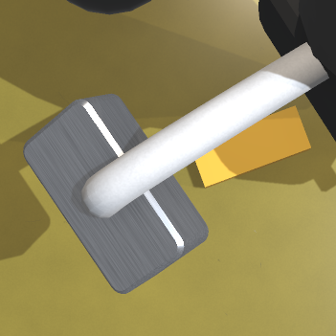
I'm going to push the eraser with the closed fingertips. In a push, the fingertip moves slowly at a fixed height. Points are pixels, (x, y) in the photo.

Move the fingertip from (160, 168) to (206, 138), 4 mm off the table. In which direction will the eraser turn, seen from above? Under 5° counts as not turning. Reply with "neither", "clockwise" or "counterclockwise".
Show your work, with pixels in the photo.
In the photo, it goes mostly right.
The center of mass is at (250, 147).
The push's line passes above the center of mass.
Pushing right, above the center of mass, turns it clockwise.
Answer: clockwise
